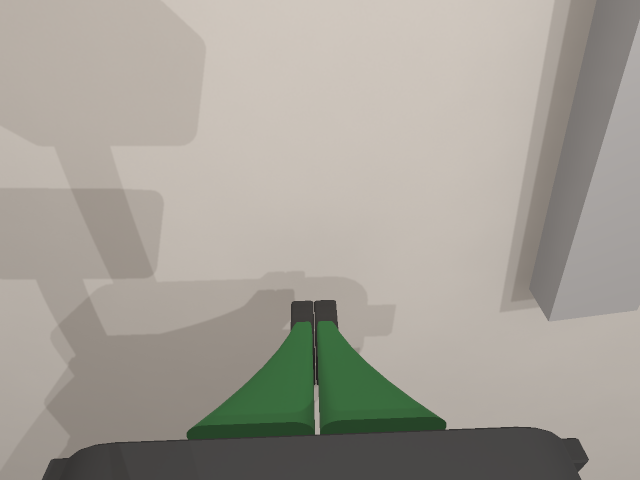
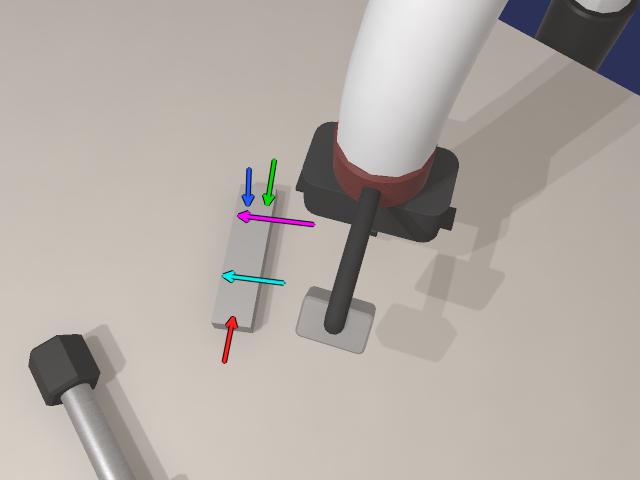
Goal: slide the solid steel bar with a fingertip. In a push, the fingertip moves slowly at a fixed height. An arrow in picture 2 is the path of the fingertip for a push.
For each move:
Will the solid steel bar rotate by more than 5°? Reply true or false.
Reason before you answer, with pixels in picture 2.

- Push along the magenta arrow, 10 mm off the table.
Center of mass: (246, 255)
Path: (313, 224) to (239, 215)
Looking along the push, its line passes 40 mm right of the center of mass.
Pushing on the right turns it counterclockwise.
Answer: true
